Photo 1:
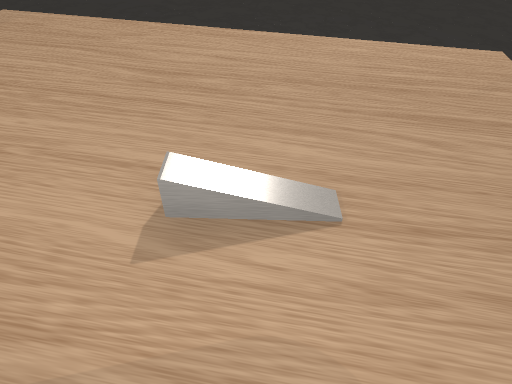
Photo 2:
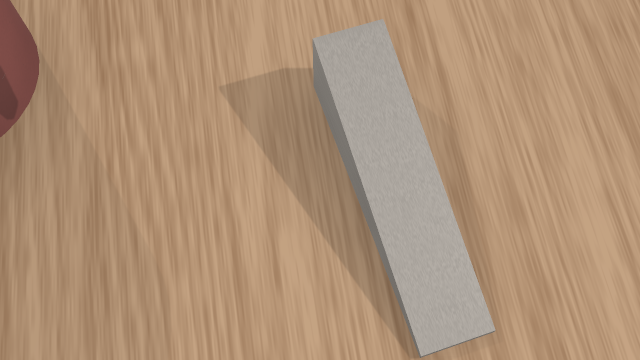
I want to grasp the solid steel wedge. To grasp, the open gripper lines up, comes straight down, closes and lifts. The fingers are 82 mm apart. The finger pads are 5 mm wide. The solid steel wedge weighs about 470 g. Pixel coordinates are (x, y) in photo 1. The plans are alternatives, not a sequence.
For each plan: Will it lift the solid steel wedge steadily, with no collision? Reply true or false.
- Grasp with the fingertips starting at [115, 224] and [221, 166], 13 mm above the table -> false
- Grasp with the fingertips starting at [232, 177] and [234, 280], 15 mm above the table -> false
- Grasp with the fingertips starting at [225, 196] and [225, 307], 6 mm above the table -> false
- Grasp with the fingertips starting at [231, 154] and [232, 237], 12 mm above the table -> true
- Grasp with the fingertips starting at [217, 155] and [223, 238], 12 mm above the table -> true
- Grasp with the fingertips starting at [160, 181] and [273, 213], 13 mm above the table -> false
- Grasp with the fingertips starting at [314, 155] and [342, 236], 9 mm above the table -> false
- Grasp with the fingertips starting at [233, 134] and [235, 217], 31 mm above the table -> false
